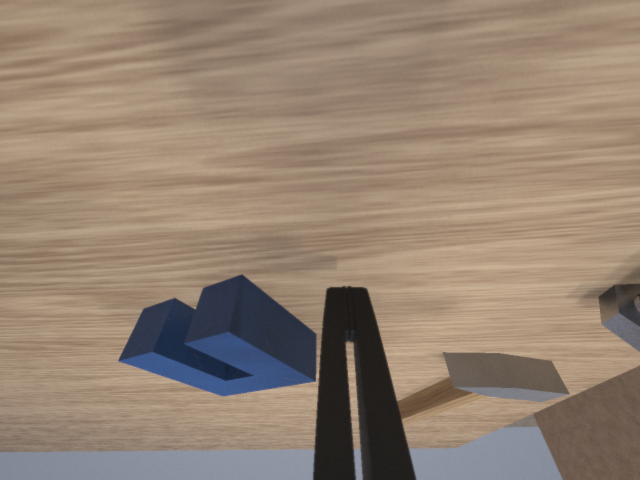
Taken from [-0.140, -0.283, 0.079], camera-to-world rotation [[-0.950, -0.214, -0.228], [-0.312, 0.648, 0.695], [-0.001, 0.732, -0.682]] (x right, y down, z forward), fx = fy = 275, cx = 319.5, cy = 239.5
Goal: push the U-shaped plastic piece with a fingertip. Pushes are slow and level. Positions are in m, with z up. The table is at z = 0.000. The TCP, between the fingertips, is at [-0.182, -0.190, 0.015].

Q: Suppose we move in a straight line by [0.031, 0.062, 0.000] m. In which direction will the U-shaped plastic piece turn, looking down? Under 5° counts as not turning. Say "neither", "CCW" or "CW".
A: neither

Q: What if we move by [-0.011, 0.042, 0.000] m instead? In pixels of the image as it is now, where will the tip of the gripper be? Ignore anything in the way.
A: [335, 335]

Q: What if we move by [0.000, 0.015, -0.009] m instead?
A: [332, 291]
